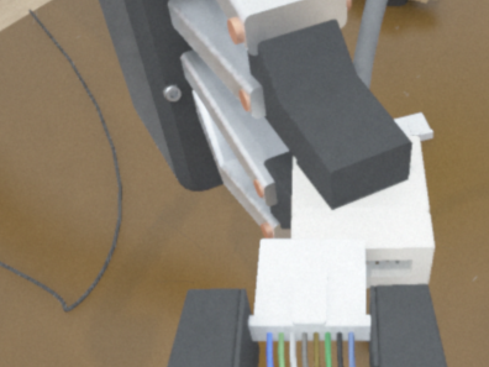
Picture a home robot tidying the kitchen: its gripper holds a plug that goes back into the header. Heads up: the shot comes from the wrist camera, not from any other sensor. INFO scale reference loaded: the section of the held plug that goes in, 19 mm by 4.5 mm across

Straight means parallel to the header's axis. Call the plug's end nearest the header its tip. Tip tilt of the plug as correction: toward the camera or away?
As correction, the tip should be tilted 4° away from the camera.
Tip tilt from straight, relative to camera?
4° toward the camera.
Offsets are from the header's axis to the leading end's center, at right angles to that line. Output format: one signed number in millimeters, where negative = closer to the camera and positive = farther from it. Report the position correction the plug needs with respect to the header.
7.7
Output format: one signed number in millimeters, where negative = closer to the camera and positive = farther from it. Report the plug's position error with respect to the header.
-7.7
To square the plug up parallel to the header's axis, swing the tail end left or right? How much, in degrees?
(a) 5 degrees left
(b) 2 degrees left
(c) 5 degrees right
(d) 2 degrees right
d
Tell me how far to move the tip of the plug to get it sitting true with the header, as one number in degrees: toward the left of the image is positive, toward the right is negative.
2°
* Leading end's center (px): [313, 245]
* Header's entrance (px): [362, 269]
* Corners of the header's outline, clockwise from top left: [312, 262], [412, 259], [410, 276], [313, 278]
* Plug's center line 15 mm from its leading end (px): [311, 313]
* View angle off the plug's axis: 51 degrees
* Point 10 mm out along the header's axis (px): [364, 309]
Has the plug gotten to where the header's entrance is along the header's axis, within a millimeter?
Yes
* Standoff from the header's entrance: 0.6 mm
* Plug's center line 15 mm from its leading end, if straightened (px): [313, 310]
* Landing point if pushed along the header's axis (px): [313, 243]
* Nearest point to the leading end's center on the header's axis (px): [362, 271]
